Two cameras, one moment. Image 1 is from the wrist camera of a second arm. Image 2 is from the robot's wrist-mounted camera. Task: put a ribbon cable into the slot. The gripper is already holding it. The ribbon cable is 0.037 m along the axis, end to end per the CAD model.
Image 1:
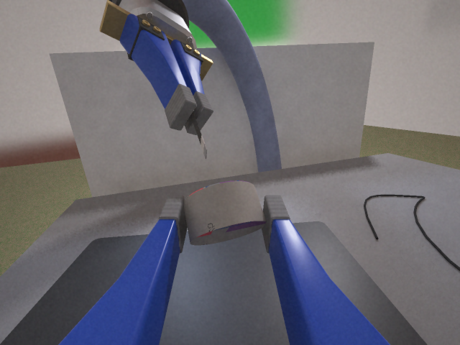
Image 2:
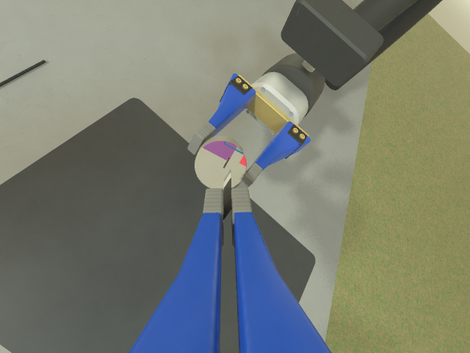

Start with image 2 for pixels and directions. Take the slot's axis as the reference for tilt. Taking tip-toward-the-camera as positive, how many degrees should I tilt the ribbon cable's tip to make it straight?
-8 degrees
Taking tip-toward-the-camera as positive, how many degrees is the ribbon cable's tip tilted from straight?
8 degrees
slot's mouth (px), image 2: (226, 163)
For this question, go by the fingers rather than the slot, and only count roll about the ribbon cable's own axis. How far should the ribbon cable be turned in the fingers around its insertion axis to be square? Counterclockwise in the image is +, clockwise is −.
30°
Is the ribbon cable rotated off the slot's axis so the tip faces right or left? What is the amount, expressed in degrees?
right, 1 degree
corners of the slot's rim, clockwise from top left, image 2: (228, 157), (230, 158), (224, 168), (223, 167)
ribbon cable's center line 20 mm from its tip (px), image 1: (196, 127)
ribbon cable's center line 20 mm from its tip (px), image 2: (227, 193)
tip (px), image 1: (206, 154)
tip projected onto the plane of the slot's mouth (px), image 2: (226, 163)
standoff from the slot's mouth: 22.7 mm
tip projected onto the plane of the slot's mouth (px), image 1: (216, 194)
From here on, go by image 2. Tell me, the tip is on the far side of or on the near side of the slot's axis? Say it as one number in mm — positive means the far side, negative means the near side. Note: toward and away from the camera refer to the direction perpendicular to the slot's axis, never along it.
0.0
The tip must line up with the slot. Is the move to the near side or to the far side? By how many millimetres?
0.0 mm
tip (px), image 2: (227, 174)
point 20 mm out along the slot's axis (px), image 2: (227, 173)
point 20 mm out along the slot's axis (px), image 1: (207, 158)
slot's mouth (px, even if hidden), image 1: (216, 194)
